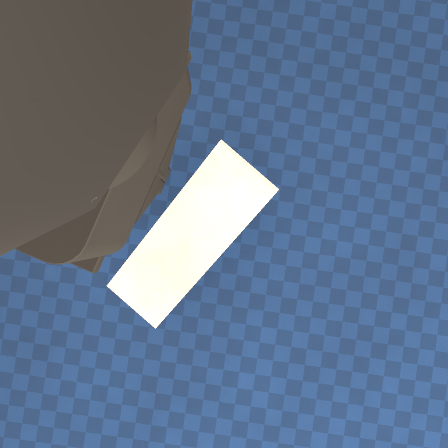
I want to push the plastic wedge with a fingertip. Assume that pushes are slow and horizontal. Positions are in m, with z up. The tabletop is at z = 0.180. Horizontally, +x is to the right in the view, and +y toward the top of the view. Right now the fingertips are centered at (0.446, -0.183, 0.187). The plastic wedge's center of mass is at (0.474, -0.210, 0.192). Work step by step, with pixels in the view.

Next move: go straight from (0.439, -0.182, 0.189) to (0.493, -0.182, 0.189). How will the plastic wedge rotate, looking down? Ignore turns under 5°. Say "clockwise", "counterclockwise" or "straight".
Center of mass: (204, 221)
Path: (146, 175) to (234, 175)
Looking along the push, its line passes 0.028 m left of the center of mass.
Pushing on the left turns it clockwise.
Answer: clockwise
